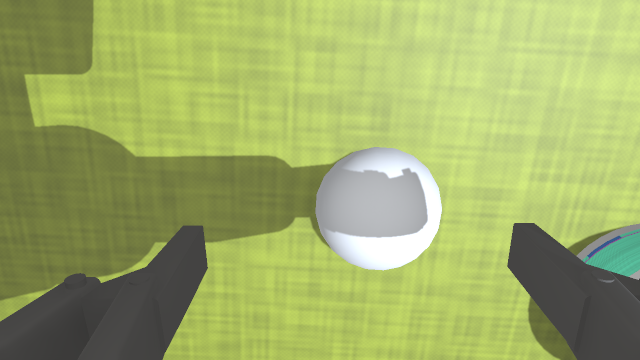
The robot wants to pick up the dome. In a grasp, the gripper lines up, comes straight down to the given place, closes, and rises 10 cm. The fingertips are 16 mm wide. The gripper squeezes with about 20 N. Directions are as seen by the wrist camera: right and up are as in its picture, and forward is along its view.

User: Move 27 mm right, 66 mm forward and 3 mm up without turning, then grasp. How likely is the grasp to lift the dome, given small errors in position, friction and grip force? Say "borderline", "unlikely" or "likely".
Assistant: borderline

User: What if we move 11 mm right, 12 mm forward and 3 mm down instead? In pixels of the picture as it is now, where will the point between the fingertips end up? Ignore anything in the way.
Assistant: (387, 250)

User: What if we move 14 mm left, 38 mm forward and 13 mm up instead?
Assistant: (315, 200)
